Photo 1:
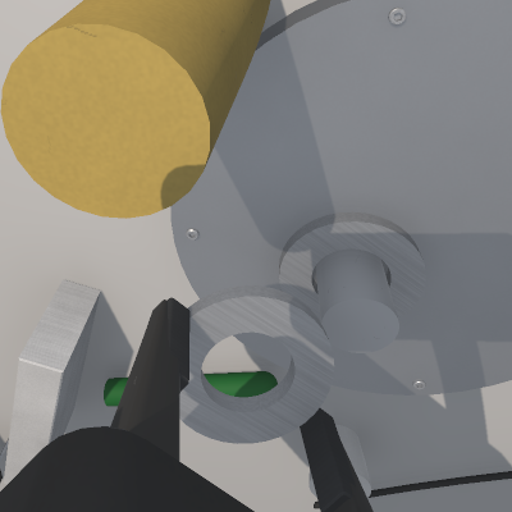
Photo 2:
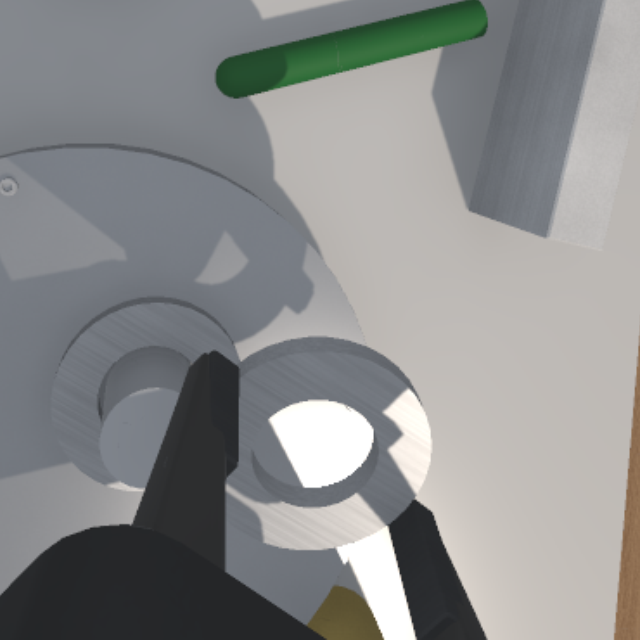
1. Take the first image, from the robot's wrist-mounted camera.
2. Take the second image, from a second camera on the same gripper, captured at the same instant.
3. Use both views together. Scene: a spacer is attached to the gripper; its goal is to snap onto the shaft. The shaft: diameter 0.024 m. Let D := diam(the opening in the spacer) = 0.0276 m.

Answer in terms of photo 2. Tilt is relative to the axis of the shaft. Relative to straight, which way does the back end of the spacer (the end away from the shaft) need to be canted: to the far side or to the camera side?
Camera side
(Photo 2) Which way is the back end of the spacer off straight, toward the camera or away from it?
Away from the camera, by 9°.
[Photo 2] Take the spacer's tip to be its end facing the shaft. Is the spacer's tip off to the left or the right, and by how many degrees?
The right, 12°
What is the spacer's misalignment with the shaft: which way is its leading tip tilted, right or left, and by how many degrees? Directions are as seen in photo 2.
Right, 12 degrees
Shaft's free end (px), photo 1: (359, 326)
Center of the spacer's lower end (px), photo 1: (246, 359)
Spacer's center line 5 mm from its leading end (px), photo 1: (247, 371)
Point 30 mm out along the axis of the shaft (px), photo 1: (377, 420)
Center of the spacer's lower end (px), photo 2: (312, 436)
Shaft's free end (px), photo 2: (152, 438)
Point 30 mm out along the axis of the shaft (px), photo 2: (155, 522)
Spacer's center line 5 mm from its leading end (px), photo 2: (315, 453)
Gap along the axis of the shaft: 14 mm
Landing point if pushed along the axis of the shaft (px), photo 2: (297, 407)
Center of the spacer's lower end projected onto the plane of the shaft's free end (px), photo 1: (248, 323)
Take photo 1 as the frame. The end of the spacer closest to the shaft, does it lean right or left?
It leans left.
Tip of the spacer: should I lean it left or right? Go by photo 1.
Right.
